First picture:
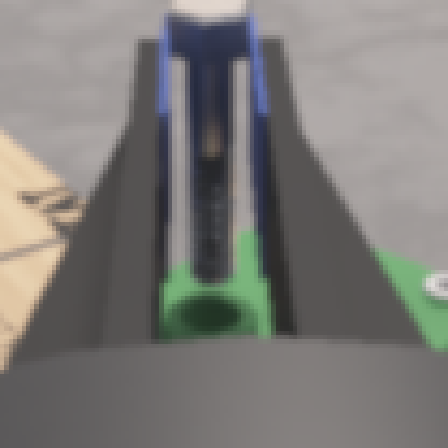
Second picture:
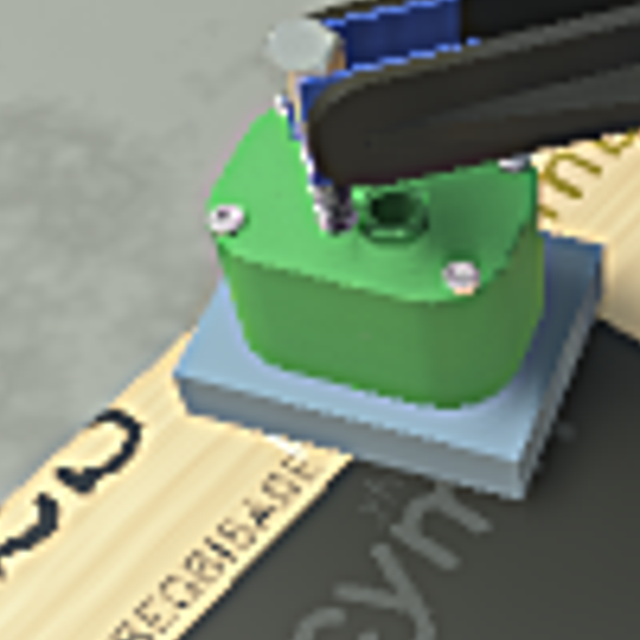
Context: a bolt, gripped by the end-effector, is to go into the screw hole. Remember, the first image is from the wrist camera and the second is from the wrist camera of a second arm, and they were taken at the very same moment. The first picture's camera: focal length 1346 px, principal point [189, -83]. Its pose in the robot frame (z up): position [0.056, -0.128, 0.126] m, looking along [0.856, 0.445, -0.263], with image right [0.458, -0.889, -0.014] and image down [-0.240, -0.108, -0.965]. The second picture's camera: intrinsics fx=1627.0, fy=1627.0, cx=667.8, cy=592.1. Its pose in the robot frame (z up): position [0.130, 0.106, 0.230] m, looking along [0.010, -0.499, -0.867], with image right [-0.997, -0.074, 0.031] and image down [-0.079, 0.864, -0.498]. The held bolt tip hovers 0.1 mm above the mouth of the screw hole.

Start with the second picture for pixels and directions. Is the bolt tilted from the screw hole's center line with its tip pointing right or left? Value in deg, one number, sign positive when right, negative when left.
0

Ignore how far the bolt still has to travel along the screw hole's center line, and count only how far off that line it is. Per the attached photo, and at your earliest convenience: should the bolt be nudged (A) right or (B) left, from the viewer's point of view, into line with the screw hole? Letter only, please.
A
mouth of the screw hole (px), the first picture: [211, 314]
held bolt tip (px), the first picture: [212, 275]
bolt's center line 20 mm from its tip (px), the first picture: [210, 121]
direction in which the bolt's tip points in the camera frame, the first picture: [0.01, 0.96, 0.26]
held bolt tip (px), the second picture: [338, 221]
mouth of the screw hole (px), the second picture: [392, 208]
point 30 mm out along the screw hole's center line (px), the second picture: [366, 54]
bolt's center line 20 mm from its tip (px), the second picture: [317, 123]
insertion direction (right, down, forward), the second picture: [-0.03, 0.50, 0.87]
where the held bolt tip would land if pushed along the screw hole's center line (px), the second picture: [338, 222]
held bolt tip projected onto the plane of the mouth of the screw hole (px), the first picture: [212, 276]

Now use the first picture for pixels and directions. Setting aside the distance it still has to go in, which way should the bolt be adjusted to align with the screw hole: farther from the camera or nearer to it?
Nearer
